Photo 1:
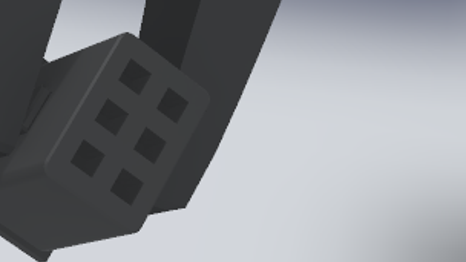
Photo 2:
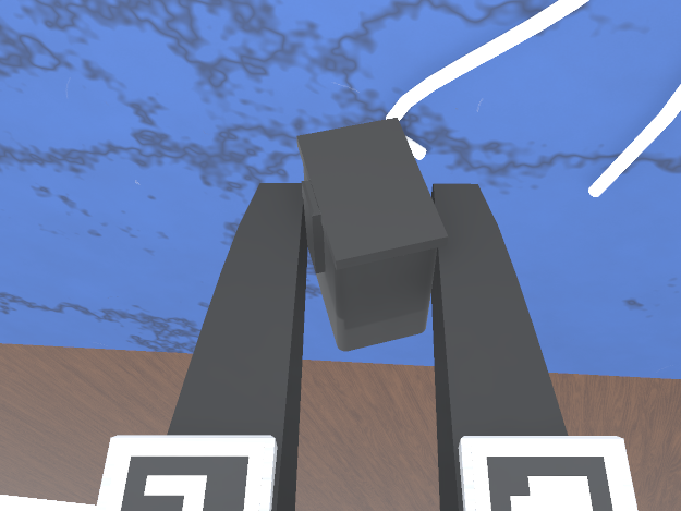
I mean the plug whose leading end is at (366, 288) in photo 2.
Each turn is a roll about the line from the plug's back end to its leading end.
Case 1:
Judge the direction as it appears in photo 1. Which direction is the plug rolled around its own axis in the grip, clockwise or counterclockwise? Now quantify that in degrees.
clockwise, 16 degrees
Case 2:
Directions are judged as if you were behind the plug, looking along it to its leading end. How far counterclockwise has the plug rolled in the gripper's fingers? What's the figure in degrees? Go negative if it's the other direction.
16
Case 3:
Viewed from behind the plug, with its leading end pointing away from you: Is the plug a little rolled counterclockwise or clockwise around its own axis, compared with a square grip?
counterclockwise
